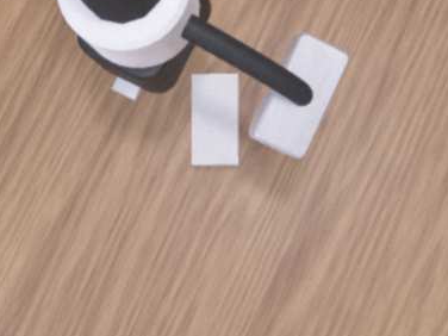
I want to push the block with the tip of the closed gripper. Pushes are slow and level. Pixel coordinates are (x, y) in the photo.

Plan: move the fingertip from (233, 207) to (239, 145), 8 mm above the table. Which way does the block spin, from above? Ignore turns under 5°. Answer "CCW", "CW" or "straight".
CCW

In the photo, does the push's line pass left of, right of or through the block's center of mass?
Right of it

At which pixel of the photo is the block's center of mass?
(215, 120)

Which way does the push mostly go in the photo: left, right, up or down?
up
